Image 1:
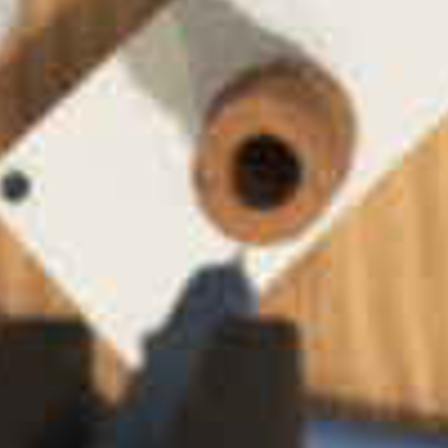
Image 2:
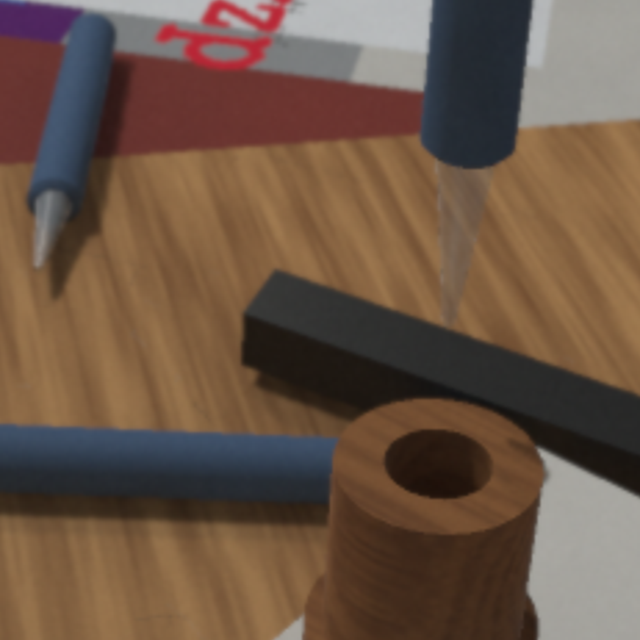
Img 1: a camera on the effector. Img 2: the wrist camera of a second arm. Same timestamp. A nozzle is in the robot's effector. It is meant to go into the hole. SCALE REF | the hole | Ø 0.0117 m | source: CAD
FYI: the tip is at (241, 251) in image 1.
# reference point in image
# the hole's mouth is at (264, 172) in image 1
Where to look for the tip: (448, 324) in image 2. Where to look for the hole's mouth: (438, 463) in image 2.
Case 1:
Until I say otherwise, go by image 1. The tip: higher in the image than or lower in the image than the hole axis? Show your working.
Tip at (241, 251), hole at (264, 172)
Gap along the axis ≈ 11.9 mm
Pushed straight in, it lands at (252, 229)
Its miss has a component of 57.1 px toward the bottom of the picture
Scale that way ≈ 6.8 px/mm
Offset = 57.1 / 6.8 = 8.4 mm
Answer: Lower
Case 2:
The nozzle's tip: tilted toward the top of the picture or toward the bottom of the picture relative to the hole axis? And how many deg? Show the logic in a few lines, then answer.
Tip at (241, 251)
50 mm back along its center line: (178, 389)
If it were straight, that would be at (178, 389)
The difference has a component of 0.0 px toward the top of the picture
At about 10.29 px/mm, that's 0.0 / 10.29 = 0.0 mm
Its back end leans asin(0.0 / 50) = 0° that way
Answer: 0°
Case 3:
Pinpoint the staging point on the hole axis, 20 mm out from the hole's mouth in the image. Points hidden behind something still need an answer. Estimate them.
(247, 204)
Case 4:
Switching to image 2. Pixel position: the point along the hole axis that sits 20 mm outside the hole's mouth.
(455, 306)
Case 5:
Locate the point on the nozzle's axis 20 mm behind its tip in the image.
(465, 161)
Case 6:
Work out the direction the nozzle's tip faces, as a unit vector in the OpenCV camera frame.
[-0.11, 0.86, 0.50]
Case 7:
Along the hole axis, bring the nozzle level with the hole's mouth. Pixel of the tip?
(439, 413)
